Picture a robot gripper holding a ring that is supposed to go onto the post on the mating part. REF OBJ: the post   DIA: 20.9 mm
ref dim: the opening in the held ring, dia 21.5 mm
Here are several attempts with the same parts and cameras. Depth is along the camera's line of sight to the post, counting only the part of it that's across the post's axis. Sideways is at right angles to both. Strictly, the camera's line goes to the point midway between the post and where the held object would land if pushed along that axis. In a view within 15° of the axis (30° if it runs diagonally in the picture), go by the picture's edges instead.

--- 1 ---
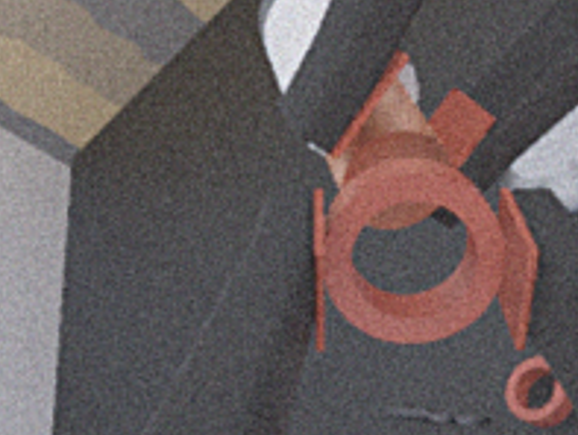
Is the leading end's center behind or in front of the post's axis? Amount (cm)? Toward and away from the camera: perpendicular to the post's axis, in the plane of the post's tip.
behind, 0.6 cm
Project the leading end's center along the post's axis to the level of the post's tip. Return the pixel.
(393, 212)
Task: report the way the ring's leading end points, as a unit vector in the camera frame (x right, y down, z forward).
[0.01, -0.34, 0.94]

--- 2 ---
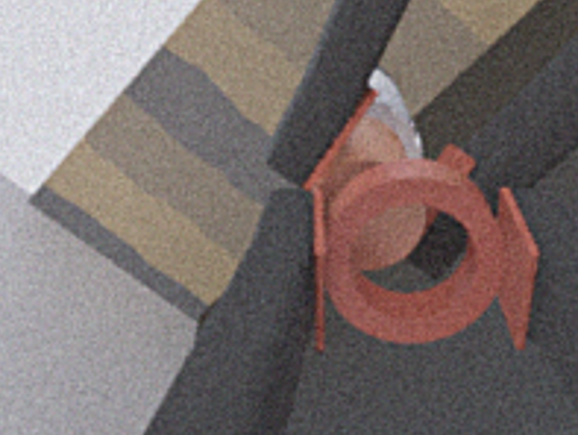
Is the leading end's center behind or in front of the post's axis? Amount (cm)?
behind, 0.5 cm
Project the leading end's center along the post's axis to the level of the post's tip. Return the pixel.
(407, 236)
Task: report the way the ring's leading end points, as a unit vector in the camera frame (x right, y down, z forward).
[0.04, -0.39, 0.92]
